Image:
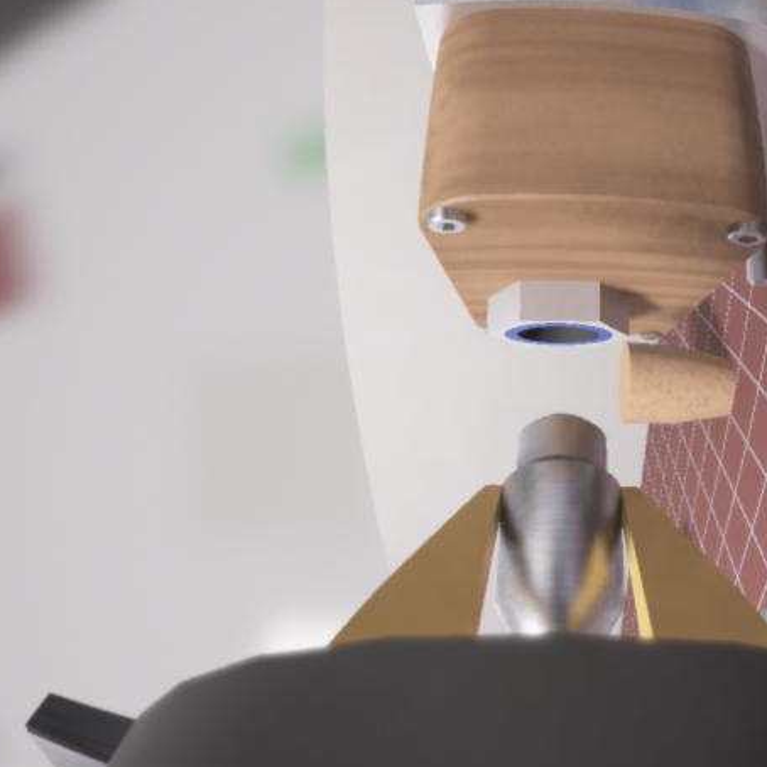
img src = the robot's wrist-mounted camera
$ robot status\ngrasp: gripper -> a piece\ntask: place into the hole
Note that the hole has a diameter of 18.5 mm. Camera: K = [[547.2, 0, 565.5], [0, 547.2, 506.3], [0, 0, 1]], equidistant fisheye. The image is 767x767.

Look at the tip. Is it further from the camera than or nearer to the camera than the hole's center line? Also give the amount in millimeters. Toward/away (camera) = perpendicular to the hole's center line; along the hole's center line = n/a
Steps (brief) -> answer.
Tip at [562, 431], hole at [558, 335]
Gap along the axis ≈ 22.0 mm
Pushed straight in, it lands at [563, 325]
Its miss has a component of 9.6 px nearer to the camera
Scale that way ≈ 0.98 px/mm
Offset = 9.6 / 0.98 = 9.8 mm
So: nearer, 9.8 mm
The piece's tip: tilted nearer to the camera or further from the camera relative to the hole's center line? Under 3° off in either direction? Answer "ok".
further
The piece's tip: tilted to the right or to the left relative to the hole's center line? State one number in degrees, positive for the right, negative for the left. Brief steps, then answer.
Tip at [562, 431]
30 mm back along its center line: [560, 571]
If it were straight, that would be at [560, 576]
The difference has a component of 0.7 px to the left
At about 5.18 px/mm, that's 0.7 / 5.18 = 0.1 mm
Its back end leans asin(0.1 / 30) = 0° that way
So: 0
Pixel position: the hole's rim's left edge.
[516, 334]
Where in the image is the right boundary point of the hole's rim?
[599, 335]
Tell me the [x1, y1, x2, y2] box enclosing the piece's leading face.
[531, 413, 592, 448]
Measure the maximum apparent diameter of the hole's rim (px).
83 px
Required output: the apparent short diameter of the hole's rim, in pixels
17 px
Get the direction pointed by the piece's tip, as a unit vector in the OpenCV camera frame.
[0.01, -0.89, 0.46]
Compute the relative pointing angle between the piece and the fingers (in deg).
35°
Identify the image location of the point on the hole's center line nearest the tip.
[557, 432]
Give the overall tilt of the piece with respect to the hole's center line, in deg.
33°
